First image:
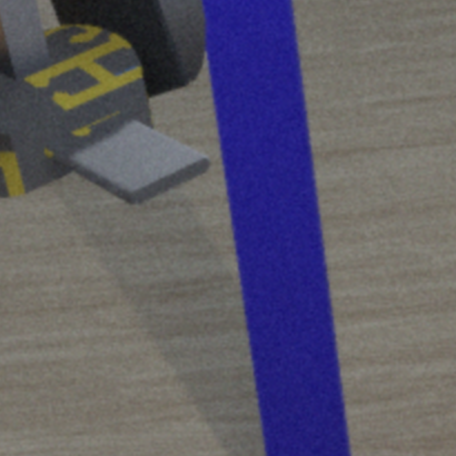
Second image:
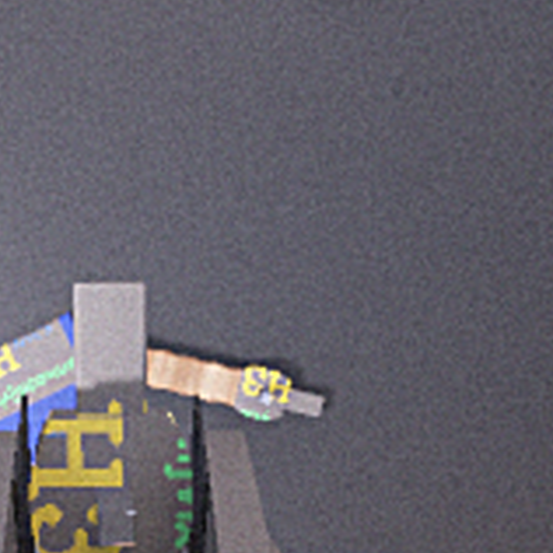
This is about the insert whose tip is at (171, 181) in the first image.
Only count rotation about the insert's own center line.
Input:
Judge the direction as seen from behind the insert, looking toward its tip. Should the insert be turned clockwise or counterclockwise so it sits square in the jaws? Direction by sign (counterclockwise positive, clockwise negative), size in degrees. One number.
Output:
3
